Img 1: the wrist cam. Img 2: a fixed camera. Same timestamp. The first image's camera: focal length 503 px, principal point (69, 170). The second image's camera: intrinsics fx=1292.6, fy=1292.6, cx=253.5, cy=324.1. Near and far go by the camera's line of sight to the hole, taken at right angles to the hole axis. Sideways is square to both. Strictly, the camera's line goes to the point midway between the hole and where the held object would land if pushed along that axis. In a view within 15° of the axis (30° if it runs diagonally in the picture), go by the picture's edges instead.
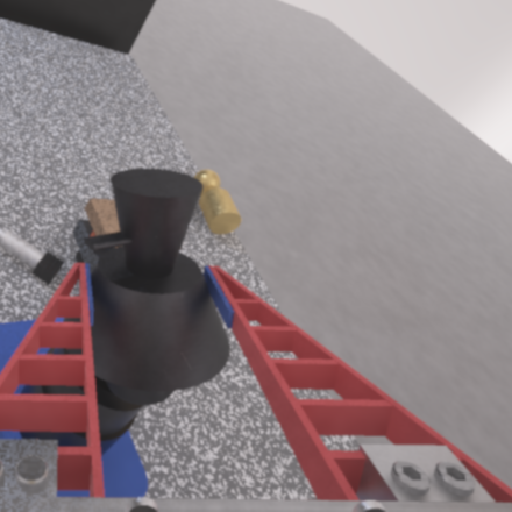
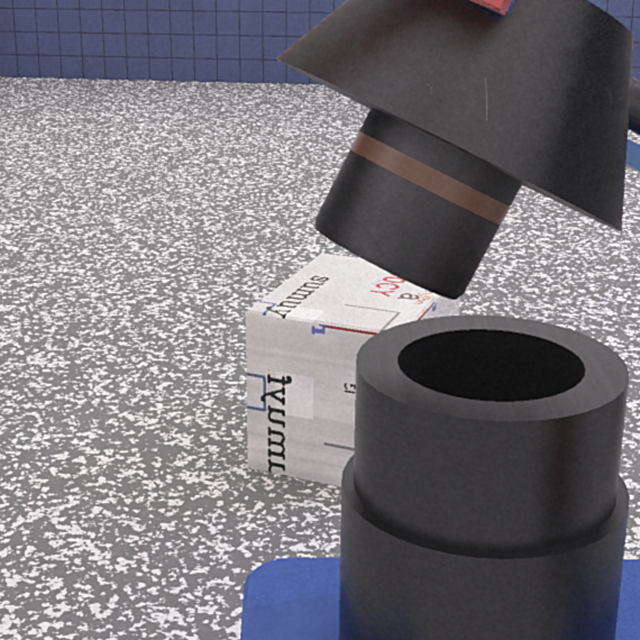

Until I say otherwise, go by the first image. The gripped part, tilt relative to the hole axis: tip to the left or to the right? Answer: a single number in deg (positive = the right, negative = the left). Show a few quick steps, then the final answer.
Tip at (139, 380)
50 mm back along its center line: (150, 255)
If it were straight, that would be at (214, 299)
The difference has a component of 78.0 px to the left
At about 3.28 px/mm, that's 78.0 / 3.28 = 23.8 mm
Its upper end leans asin(23.8 / 50) = 28° that way, so its tip points to the right
So: 28
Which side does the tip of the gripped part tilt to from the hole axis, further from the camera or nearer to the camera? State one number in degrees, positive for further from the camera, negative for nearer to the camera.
-4
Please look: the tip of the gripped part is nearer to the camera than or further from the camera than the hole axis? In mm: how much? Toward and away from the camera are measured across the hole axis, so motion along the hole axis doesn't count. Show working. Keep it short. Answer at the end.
The first image: tip at (139, 380), hole at (111, 358)
The second image: tip at (385, 263), hole at (490, 363)
Let g be the gap along the axis, d the offset away from the first image's camera, and s the offset to the right in the first image
s ≈ 12.7 mm
In the first image it looks 1.3 mm out along the axis: 0.65 g + 0.76 d - 0.03 s = 1.3
In the second image it looks 14.4 mm out along the axis: 0.92 g - 0.3 d - 0.24 s = 14.4
Solving: g = 15.4 mm, d = -11.0 mm
So: 11.0 mm nearer
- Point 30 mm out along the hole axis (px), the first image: (145, 316)
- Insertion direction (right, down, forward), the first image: [-0.37, 0.73, 0.57]
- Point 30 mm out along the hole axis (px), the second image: (501, 175)
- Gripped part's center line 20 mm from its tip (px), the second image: (446, 146)
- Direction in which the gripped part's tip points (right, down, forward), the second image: [-0.44, 0.88, 0.17]
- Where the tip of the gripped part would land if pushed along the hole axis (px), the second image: (383, 354)
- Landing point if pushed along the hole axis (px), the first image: (121, 400)
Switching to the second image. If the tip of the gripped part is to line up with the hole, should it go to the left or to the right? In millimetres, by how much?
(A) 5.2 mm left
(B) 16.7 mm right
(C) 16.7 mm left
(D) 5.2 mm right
B
